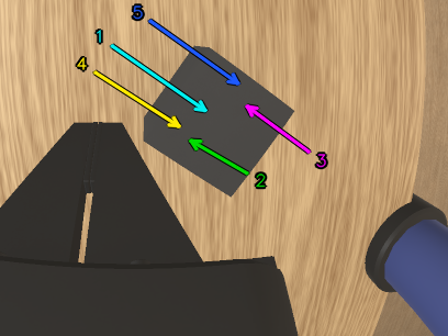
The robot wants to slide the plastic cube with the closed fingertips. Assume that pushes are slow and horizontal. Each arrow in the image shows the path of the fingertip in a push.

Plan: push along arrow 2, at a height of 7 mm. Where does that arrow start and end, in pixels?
From (247, 173) to (191, 140)

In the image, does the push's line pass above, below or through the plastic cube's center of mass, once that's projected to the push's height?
Below it

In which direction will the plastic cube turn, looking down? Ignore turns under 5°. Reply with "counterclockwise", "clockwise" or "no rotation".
clockwise
